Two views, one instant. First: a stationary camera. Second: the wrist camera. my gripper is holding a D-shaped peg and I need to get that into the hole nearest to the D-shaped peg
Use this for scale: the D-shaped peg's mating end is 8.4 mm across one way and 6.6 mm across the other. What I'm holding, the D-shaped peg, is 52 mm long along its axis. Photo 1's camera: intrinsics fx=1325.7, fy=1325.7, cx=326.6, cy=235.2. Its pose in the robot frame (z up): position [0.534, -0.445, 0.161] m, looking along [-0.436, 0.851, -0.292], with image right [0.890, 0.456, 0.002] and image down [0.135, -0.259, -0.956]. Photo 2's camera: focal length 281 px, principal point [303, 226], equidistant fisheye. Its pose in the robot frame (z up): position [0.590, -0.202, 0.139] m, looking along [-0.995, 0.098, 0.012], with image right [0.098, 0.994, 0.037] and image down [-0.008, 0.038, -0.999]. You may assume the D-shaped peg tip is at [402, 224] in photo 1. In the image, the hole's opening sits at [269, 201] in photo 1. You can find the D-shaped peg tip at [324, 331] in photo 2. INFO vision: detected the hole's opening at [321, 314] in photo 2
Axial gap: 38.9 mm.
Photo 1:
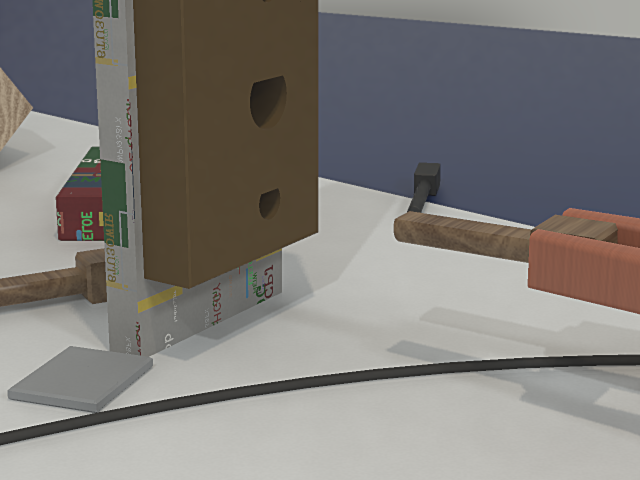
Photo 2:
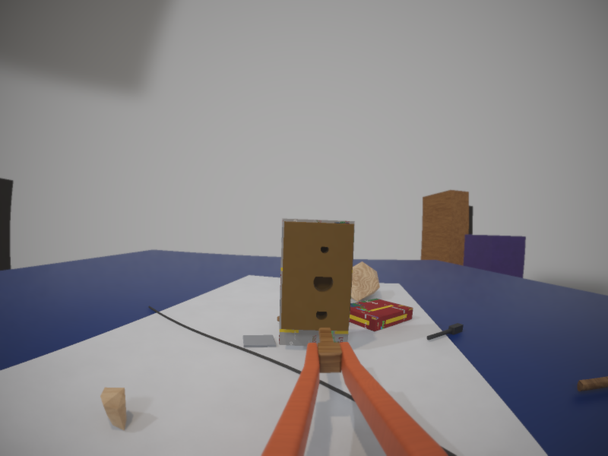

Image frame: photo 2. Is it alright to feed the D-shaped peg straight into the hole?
Not yet. Twist the D-shaped peg 2 degrees clockwise, as seen from its rear end. Then slide it straight in.
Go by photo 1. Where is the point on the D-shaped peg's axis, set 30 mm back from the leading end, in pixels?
[516, 242]
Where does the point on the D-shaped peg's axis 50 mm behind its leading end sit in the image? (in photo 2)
[329, 362]
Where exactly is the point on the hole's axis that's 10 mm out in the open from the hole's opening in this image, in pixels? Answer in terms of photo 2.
[322, 318]
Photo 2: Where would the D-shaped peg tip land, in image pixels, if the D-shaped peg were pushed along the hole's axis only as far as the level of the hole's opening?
[321, 314]
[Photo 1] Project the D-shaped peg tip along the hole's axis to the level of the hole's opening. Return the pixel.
[269, 200]
